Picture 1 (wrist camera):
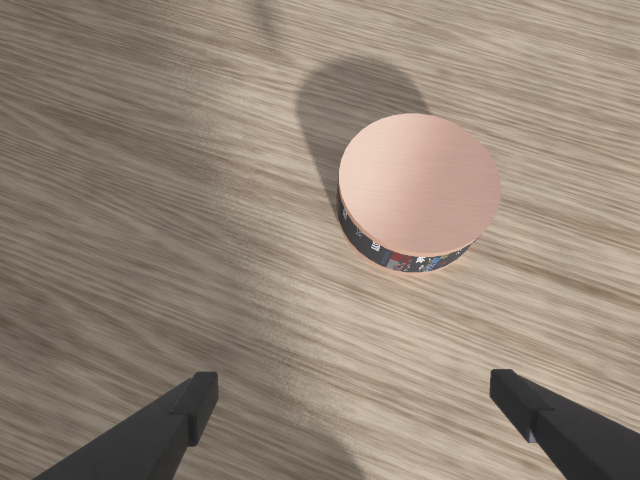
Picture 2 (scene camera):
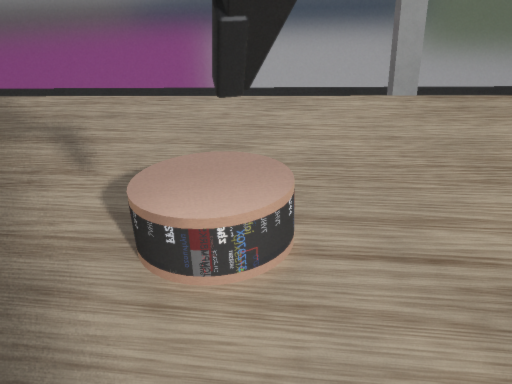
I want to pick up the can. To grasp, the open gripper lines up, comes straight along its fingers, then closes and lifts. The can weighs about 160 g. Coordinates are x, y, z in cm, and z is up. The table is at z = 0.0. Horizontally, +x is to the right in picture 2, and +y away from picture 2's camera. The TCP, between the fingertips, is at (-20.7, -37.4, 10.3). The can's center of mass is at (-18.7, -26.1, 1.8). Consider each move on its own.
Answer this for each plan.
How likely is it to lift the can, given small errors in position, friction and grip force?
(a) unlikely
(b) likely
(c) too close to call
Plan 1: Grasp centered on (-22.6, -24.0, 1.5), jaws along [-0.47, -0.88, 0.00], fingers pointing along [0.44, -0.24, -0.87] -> a
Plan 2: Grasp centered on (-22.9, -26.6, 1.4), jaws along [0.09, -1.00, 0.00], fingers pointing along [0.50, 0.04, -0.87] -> a
